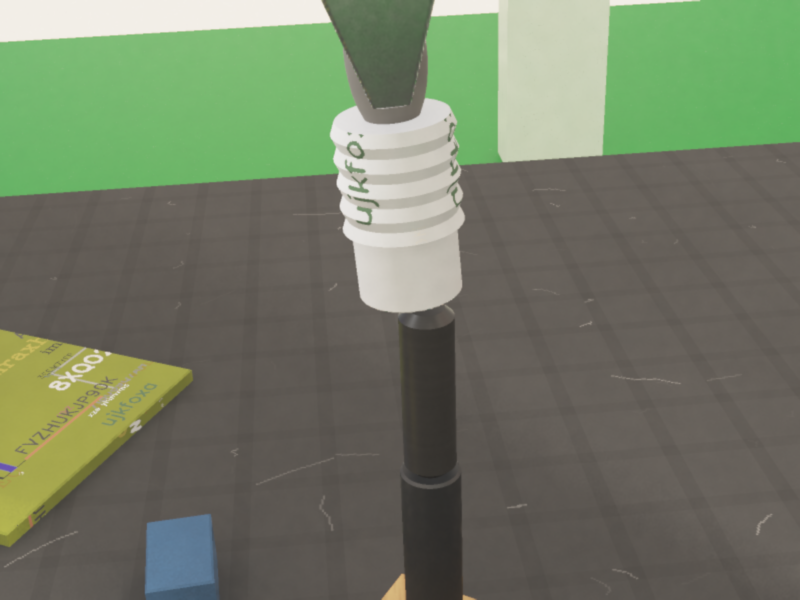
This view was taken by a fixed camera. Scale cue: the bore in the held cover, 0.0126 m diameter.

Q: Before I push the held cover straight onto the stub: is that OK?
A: Not yet. Swing the held cover's upper end 3.8° right, pivoting on its bottom. Move the held cover 3 mm right. Then push it straight on.
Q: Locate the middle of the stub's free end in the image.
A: (426, 307)
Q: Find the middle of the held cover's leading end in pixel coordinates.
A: (411, 289)
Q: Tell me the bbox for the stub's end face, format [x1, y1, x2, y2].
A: [407, 298, 444, 316]
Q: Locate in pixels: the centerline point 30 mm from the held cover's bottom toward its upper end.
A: (396, 151)
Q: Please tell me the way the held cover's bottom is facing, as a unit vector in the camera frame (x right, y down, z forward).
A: [0.10, 0.89, 0.44]
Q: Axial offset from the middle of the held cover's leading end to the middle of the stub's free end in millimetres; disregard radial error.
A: 4 mm
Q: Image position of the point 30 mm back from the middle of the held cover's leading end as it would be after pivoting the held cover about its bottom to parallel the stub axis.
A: (406, 151)
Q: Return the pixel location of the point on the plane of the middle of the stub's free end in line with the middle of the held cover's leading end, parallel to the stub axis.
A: (411, 307)
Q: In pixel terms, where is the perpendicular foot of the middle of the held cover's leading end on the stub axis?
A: (425, 289)
